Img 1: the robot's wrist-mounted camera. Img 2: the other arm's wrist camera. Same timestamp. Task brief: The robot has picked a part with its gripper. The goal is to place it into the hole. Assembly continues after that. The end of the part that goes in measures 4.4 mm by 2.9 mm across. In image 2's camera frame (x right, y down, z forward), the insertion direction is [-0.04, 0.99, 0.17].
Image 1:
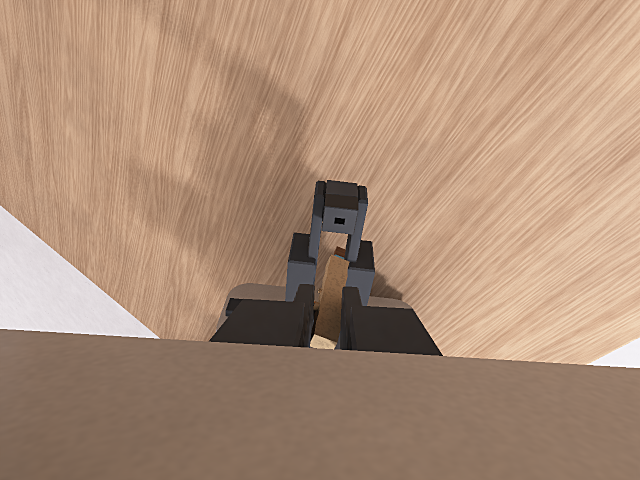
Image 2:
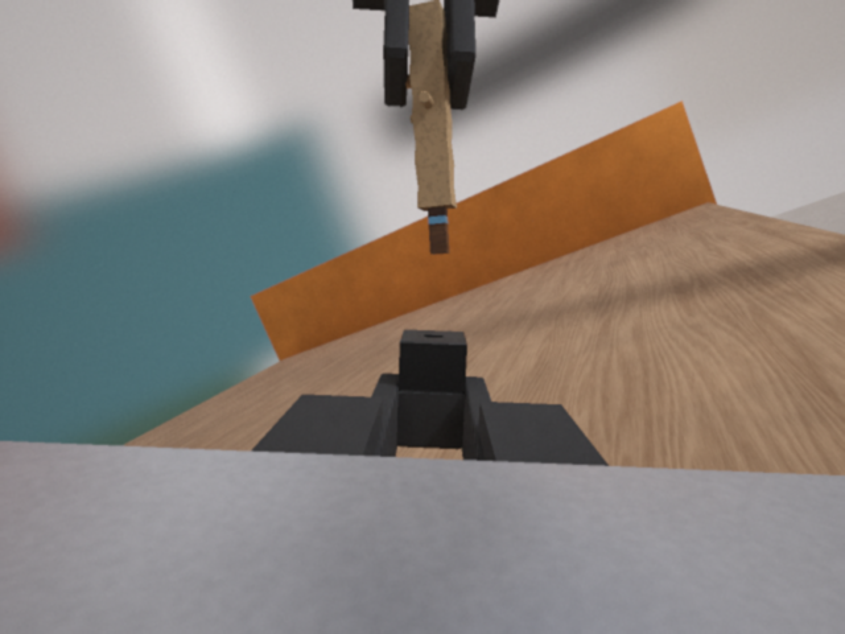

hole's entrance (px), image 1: [339, 221]
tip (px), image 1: [340, 250]
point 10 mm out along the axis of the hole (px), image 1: [339, 232]
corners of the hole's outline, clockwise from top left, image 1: [335, 217], [344, 218], [344, 224], [334, 223]
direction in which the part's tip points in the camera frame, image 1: [0.13, -0.49, 0.86]
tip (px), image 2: [439, 253]
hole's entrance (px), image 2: [433, 335]
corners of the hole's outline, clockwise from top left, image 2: [424, 334], [443, 334], [443, 337], [424, 336]
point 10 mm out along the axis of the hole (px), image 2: [435, 298]
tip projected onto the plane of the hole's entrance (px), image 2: [436, 337]
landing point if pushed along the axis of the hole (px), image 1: [340, 223]
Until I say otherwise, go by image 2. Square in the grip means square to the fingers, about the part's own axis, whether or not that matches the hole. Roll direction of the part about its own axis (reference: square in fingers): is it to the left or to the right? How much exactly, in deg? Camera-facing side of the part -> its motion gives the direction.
Unclear from this view: somewhere between 34° left and 1° left. A closer look or another angle would help.
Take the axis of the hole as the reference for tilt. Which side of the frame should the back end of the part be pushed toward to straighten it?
Right
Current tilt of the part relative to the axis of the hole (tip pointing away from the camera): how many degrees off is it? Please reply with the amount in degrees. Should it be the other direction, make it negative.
-7
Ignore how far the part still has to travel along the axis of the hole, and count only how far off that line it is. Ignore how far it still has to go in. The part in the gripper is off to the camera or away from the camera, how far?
To the camera, 1.3 mm.
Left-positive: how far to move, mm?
0.8 mm
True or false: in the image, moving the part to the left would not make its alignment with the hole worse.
True
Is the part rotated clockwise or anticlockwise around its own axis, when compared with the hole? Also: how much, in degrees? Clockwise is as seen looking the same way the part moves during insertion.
Can't tell exactly from this view: probably between 21° clockwise and 12° anticlockwise. I'd look again from closer, or from another side.
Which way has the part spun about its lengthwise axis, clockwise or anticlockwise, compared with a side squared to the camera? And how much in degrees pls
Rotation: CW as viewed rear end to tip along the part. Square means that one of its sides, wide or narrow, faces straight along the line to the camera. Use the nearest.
Can't tell exactly from this view: probably between 37° clockwise and 1° clockwise. I'd look again from closer, or from another side.
